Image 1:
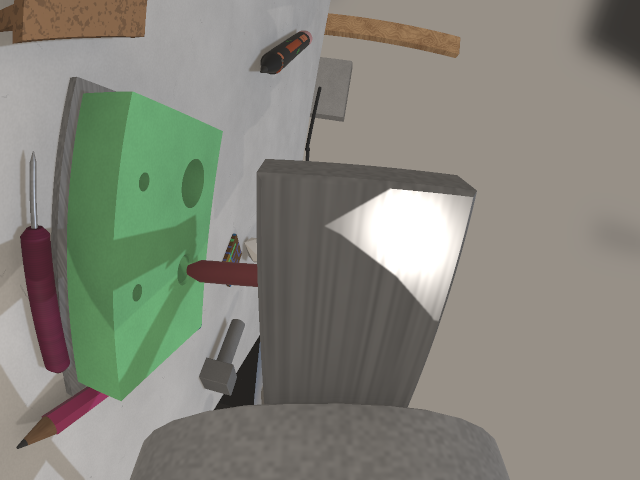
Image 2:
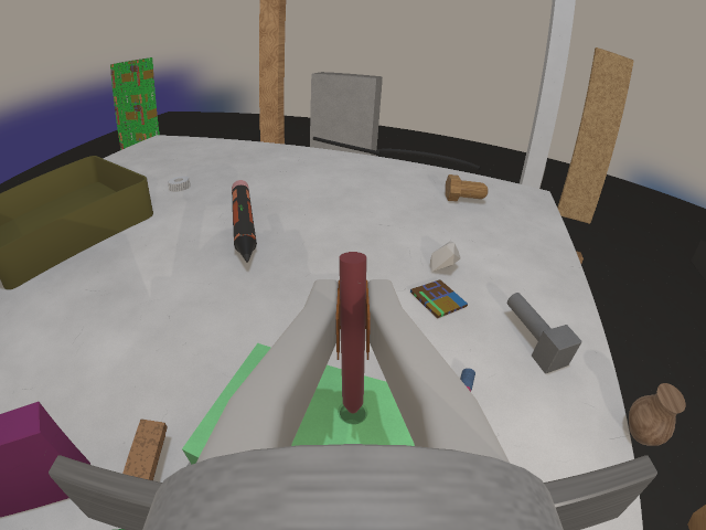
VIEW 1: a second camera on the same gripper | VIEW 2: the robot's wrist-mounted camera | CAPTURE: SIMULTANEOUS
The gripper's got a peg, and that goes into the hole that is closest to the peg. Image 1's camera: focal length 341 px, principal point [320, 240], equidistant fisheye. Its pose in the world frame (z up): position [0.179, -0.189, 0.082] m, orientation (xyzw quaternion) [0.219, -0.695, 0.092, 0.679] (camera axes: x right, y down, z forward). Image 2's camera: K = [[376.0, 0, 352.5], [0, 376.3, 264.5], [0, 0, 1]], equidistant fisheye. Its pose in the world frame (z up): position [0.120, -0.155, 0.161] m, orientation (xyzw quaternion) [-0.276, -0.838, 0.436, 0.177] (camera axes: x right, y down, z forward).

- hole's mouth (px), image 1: [185, 269]
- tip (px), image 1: [188, 270]
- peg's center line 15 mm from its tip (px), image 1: [223, 272]
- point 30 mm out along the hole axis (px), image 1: [255, 284]
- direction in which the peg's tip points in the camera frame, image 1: [-1.00, -0.06, -0.03]
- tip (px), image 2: [352, 409]
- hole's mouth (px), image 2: [352, 411]
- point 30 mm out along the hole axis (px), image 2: [357, 368]
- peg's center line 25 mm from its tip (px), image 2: [352, 367]
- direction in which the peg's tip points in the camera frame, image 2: [0.00, 0.90, 0.45]
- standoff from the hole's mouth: 1 mm
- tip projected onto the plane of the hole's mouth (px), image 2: [352, 411]
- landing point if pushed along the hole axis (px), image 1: [185, 269]
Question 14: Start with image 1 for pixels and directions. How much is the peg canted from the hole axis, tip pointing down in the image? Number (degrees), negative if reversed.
7
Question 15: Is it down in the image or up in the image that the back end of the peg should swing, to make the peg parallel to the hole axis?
down
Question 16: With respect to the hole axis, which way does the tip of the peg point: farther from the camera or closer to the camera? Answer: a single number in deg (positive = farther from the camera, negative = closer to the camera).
-4
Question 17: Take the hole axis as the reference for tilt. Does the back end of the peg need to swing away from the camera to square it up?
No
